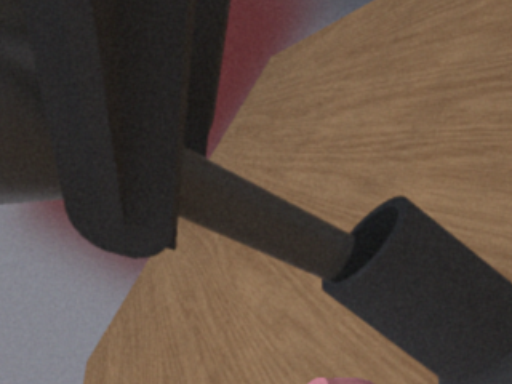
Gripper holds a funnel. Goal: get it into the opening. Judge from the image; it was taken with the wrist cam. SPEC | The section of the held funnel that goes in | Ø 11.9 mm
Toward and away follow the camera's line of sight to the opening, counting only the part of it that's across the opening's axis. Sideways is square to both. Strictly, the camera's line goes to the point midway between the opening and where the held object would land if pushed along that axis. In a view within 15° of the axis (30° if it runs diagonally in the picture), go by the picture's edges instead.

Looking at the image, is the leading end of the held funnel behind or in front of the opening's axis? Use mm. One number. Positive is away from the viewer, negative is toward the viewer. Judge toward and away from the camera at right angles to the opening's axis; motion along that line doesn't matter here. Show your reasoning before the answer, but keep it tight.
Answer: Leading end at [338, 257], opening at [362, 244]
Gap along the axis ≈ 1.6 mm
Pushed straight in, it lands at [345, 262]
Its miss has a component of 1.6 px away from the viewer
Scale that way ≈ 1.79 px/mm
Offset = 1.6 / 1.79 = 0.9 mm
Final answer: 0.9
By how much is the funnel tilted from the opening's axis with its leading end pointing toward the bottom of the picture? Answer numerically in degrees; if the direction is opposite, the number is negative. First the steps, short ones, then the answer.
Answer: Leading end at [338, 257]
50 mm back along its center line: [93, 140]
If it were straight, that would be at [119, 90]
The difference has a component of 55.7 px toward the bottom of the picture
At about 5.96 px/mm, that's 55.7 / 5.96 = 9.3 mm
Its rear end leans asin(9.3 / 50) = 11° that way, so its leading end points toward the top of the picture
Final answer: -11
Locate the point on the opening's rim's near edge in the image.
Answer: [375, 254]
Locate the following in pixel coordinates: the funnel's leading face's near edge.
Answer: [345, 263]
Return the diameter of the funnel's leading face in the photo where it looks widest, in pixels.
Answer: 53 px
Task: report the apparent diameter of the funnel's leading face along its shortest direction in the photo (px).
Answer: 18 px
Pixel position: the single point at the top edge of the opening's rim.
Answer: [394, 206]
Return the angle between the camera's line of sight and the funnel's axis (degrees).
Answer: 70°
